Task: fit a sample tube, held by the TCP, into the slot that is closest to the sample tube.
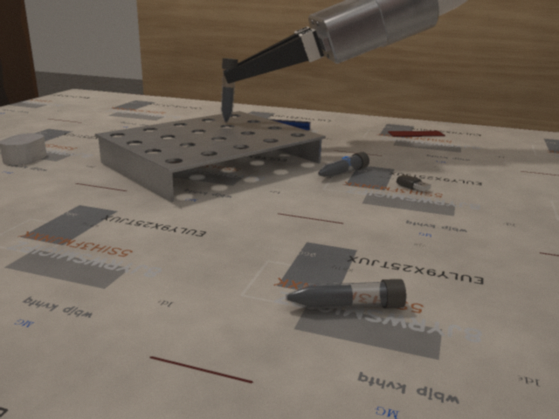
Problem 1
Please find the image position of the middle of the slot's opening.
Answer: [227, 126]
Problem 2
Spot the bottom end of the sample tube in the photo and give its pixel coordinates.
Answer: [226, 122]
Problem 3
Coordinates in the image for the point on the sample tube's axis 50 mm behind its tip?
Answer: [228, 78]
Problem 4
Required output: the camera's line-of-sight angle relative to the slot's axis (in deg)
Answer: 76°
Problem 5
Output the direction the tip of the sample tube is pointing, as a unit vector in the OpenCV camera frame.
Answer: [-0.09, 0.95, 0.29]
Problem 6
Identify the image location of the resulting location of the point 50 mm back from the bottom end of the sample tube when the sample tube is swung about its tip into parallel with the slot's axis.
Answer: [225, 78]
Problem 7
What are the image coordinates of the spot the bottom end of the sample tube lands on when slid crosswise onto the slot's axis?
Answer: [227, 124]
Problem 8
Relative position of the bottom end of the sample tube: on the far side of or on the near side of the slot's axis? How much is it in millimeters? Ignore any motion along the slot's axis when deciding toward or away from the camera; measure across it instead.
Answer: Can't tell exactly from this view: probably between 2 mm to the near side and 18 mm to the far side. A closer look or another angle would help.
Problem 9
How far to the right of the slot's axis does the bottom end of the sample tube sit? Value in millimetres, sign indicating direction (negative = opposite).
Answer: -1
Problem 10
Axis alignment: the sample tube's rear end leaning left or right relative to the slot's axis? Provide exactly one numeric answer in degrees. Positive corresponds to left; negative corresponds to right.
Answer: -5
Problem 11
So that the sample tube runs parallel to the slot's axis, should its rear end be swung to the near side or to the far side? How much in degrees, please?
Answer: Near side, 5°
